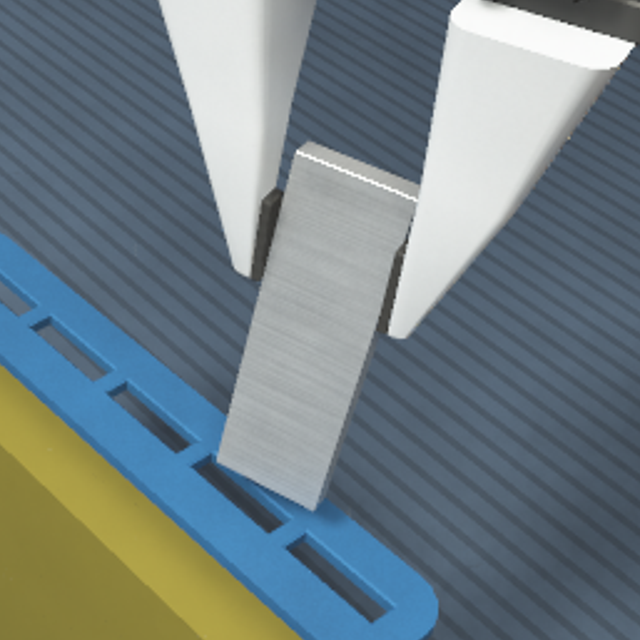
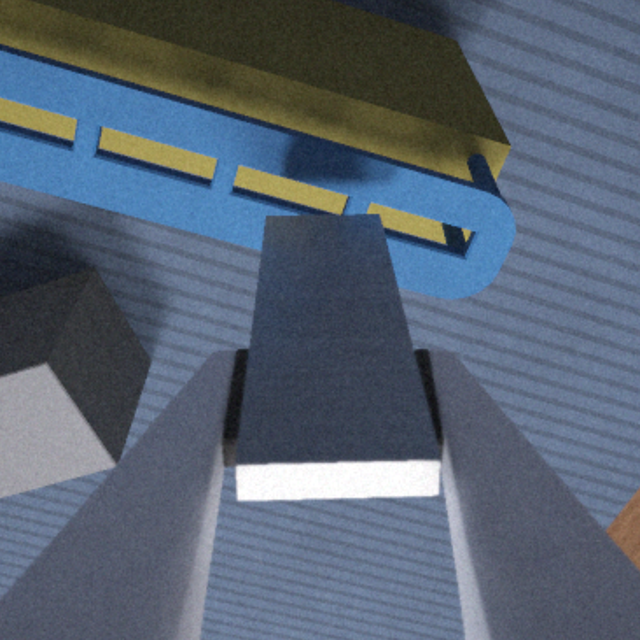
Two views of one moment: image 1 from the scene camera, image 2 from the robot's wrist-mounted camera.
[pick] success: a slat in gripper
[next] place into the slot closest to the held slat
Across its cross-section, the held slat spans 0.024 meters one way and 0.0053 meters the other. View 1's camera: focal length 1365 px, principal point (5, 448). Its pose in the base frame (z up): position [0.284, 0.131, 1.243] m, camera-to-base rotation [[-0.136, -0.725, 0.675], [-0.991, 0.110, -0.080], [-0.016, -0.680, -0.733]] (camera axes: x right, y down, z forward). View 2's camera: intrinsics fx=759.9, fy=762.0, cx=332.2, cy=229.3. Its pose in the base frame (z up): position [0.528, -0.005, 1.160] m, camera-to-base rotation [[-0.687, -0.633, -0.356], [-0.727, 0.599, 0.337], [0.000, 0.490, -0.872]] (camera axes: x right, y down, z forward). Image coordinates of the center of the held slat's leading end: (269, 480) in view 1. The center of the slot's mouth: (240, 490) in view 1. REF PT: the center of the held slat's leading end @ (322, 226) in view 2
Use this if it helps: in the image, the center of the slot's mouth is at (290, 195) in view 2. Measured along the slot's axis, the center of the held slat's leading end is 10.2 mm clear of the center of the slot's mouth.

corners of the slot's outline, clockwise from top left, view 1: (190, 464), (212, 451), (291, 517), (268, 532)
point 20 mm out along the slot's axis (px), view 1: (250, 429)
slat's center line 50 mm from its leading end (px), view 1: (324, 295)
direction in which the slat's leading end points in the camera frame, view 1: [-0.08, 0.73, 0.68]
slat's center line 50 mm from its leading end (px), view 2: (330, 352)
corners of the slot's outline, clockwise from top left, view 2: (238, 166), (350, 197), (340, 223), (231, 192)
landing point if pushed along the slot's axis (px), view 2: (323, 203)
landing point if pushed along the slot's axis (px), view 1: (263, 510)

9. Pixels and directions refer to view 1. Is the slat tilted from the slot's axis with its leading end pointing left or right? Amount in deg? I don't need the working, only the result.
left, 4 degrees

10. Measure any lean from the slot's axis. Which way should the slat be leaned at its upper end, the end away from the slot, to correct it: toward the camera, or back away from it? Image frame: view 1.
Toward the camera

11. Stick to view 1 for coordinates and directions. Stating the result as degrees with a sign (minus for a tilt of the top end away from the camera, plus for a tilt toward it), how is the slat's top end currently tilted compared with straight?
-5°

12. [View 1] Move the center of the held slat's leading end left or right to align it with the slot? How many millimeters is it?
left, 6.0 mm

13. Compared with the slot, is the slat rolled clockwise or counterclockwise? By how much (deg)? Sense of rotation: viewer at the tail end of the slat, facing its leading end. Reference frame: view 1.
counterclockwise, 17 degrees

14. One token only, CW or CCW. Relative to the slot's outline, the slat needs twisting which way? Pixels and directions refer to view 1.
CW

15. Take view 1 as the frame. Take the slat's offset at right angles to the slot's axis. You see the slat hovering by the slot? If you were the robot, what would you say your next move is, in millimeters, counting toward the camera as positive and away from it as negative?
-4.6 mm

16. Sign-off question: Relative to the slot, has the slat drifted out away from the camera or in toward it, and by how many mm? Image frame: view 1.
In toward the camera, 4.6 mm
